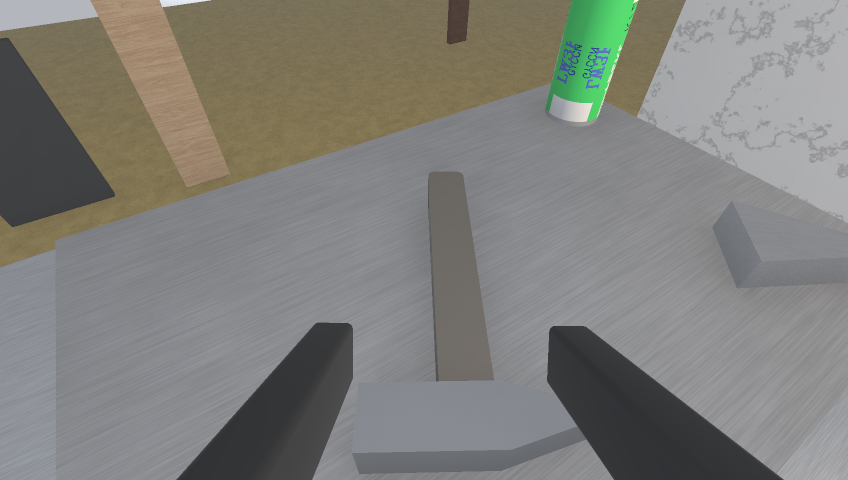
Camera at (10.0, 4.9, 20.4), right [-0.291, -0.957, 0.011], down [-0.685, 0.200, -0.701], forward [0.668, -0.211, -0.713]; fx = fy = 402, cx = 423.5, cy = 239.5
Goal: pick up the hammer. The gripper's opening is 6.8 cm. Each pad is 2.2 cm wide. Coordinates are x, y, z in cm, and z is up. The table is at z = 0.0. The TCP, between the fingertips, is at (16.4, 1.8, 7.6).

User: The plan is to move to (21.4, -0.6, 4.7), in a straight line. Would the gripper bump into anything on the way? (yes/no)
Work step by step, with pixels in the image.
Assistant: Path of the gripper's tip: (450, 354) to (458, 282)
Height above the table: 7.6 cm to 4.7 cm
Nothing is in the way.
Answer: no

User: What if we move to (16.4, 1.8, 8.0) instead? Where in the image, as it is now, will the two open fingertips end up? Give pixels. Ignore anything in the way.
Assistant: (351, 347) and (550, 350)

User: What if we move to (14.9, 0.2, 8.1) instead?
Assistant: (409, 371) and (618, 374)
